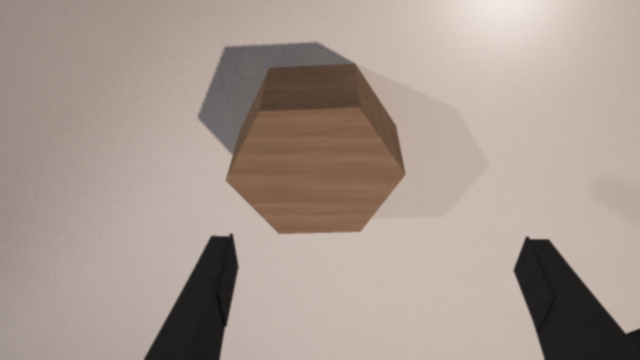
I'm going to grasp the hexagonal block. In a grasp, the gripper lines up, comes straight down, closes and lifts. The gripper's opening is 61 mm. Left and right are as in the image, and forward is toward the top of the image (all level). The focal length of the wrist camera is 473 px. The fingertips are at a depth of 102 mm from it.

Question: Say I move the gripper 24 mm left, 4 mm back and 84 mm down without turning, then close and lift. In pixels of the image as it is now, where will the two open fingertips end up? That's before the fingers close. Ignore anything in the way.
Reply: (209, 84) and (378, 85)

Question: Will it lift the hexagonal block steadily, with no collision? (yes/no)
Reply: no

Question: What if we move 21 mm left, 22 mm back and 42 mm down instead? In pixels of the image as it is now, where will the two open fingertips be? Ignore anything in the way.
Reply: (199, 198) and (392, 199)

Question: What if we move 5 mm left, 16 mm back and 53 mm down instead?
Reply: (252, 162) and (440, 163)

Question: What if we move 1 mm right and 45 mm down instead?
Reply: (264, 137) and (475, 138)

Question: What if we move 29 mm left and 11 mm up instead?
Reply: (79, 290) and (386, 294)
